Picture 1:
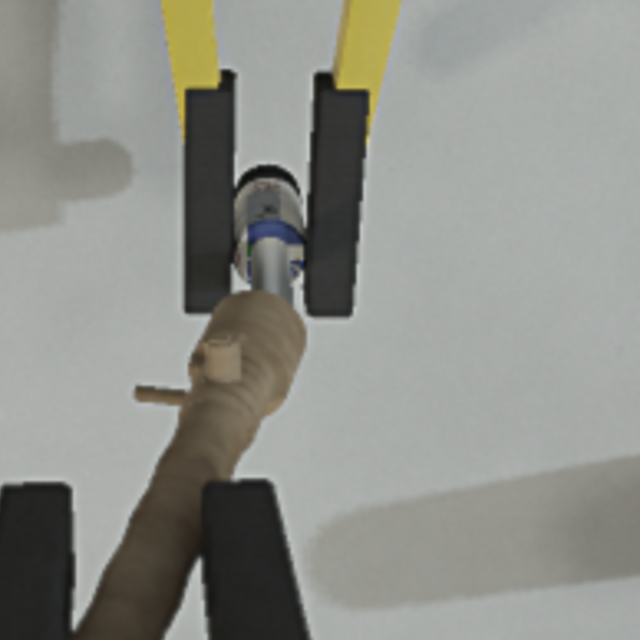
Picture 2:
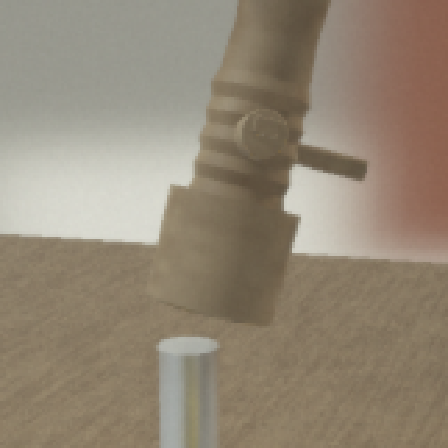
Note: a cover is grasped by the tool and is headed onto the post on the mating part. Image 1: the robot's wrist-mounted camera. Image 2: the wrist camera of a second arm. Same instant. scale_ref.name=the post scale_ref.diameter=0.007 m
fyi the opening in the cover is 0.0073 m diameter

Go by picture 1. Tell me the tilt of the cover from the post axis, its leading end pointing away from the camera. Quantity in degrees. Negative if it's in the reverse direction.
-9

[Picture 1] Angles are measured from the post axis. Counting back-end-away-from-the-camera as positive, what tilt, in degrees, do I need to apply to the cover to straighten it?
-9 degrees

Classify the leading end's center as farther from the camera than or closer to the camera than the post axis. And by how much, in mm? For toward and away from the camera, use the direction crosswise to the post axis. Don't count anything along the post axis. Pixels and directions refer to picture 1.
2.8 mm closer

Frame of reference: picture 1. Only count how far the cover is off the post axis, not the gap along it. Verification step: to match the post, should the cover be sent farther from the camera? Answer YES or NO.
YES

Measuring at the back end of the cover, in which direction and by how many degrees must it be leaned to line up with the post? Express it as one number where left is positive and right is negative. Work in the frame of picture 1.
-15°

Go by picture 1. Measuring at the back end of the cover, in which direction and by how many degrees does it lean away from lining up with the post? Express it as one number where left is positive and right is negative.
+15°
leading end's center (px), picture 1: (259, 331)
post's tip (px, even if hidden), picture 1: (274, 335)
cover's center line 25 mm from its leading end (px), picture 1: (213, 431)
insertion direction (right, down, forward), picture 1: [0.05, -0.48, 0.88]
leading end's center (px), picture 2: (209, 310)
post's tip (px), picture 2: (188, 345)
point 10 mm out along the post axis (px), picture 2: (186, 259)
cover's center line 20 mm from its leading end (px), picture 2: (253, 126)
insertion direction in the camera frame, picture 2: [0.01, 0.91, 0.43]
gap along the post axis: 5.0 mm
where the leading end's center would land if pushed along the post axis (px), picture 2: (209, 352)
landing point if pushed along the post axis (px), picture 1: (258, 318)
